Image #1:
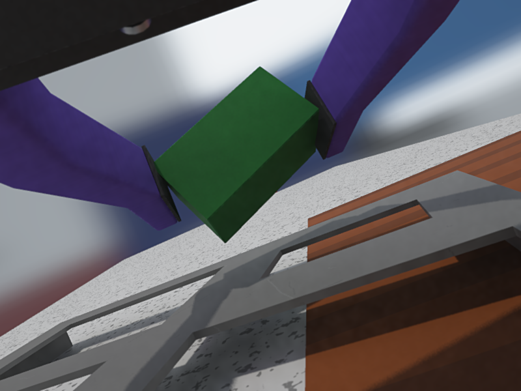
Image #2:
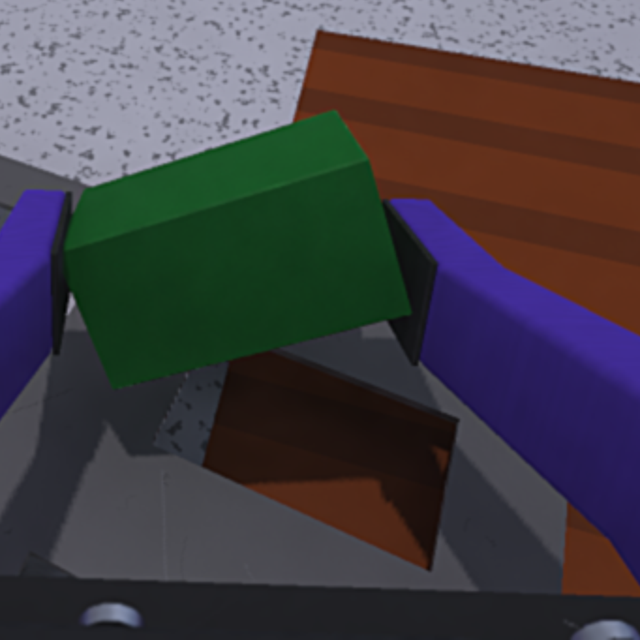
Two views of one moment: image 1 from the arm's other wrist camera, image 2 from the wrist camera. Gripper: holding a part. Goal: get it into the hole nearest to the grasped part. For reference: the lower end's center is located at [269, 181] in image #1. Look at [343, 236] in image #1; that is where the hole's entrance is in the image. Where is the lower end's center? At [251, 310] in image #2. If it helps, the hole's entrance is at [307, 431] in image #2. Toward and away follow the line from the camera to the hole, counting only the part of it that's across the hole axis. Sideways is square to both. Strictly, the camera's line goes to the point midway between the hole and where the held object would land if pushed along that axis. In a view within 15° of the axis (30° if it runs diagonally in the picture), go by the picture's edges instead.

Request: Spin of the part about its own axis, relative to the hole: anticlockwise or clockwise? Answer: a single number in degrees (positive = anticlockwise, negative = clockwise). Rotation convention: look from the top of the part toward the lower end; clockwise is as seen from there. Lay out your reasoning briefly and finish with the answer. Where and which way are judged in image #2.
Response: Across its lower end, its midline runs from [124, 344] to [388, 273]
Matched to the hole, that would run from [140, 313] to [388, 305]
So it's rolled about 25° anticlockwise
Answer: 25

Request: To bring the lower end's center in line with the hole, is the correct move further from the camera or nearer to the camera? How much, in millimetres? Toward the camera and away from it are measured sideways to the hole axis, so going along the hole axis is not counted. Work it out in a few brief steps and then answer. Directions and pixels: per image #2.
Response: Image #2: lower end at [251, 310], hole at [307, 431]
Image #1: lower end at [269, 181], hole at [343, 236]
Let g be the gap along the axis, d the offset away from image #2's camera, and s the offset to the right in image #2
s ≈ -15.4 mm
In image #2 it looks 15.9 mm out along the axis: 0.52 g + 0.85 d + 0.08 s = 15.9
In image #1 it looks 26.4 mm out along the axis: 0.98 g + 0.21 d - 0.01 s = 26.4
Solving: g = 25.9 mm, d = 4.3 mm
Answer: nearer, 4.3 mm

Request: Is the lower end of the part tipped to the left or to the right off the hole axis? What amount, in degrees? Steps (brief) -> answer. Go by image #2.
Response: Lower end at [251, 310]
20 mm back along its center line: [217, 212]
If it were straight, that would be at [265, 233]
The difference has a component of 56.1 px to the left
At about 6.04 px/mm, that's 56.1 / 6.04 = 9.3 mm
Its top leans asin(9.3 / 20) = 28° that way, so its lower end points to the right
Answer: right, 28 degrees

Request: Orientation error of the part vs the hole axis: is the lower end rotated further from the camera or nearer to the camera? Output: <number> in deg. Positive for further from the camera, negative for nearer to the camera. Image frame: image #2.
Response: -17

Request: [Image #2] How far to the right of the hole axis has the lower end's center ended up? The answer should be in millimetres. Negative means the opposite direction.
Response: -15.4

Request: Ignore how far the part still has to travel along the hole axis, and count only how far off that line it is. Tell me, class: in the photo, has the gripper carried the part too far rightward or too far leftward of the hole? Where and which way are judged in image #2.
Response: It has carried it too far leftward.
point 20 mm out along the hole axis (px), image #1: [318, 180]
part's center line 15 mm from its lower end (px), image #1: [239, 154]
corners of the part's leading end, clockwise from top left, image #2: [131, 306], [370, 240], [409, 314], [115, 389]
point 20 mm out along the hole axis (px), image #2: [326, 373]
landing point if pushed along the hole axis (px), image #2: [236, 388]
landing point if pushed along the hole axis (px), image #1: [300, 250]
